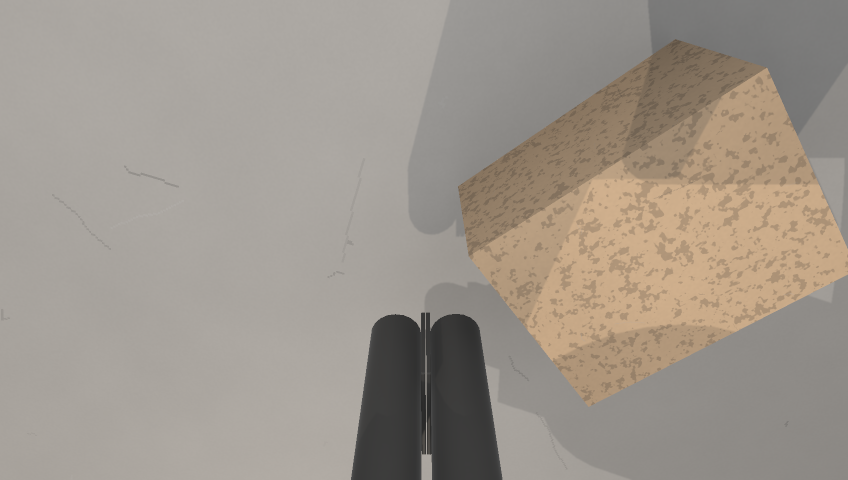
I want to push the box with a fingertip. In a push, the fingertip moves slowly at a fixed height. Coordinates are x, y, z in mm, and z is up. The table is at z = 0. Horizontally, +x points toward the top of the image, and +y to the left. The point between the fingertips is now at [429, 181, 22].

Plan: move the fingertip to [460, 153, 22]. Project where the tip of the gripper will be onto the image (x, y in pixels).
[549, 241]

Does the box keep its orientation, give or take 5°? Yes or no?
No

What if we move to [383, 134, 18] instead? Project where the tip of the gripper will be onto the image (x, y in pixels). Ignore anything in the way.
[585, 467]

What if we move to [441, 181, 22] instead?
[425, 313]

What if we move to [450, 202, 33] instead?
[329, 306]
